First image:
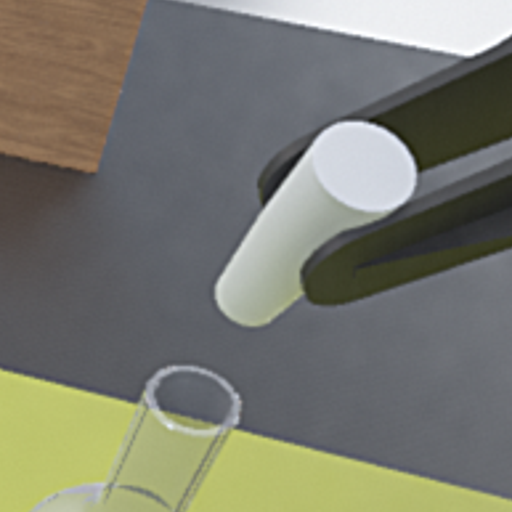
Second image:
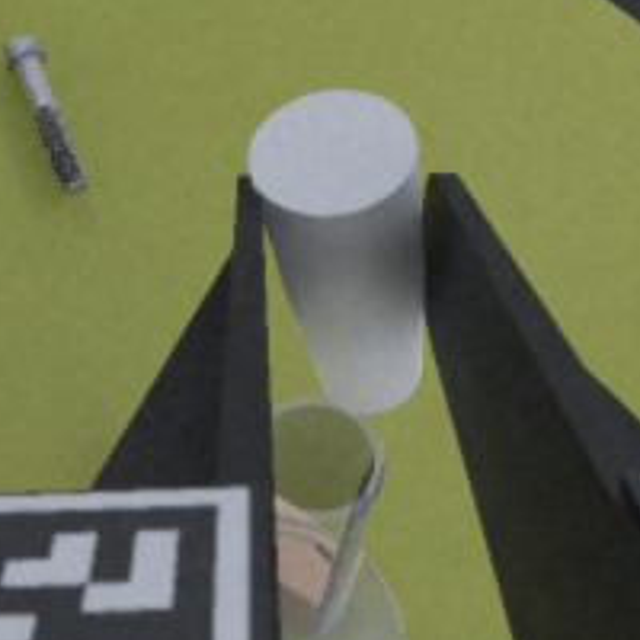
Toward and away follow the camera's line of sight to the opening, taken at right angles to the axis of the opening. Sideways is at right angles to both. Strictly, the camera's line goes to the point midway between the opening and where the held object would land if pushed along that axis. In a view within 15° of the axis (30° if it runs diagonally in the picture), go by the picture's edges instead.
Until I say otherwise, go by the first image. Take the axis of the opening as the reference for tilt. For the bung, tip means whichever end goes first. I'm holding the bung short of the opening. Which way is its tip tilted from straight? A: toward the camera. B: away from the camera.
B
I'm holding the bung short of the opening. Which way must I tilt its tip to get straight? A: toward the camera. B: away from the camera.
A
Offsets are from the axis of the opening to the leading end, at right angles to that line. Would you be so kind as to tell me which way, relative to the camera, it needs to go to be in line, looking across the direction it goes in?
Toward the camera
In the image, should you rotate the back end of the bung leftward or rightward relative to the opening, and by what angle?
Leftward, 10°
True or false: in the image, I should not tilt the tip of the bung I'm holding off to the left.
True
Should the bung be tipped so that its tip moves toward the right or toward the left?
Its tip should move toward the right.
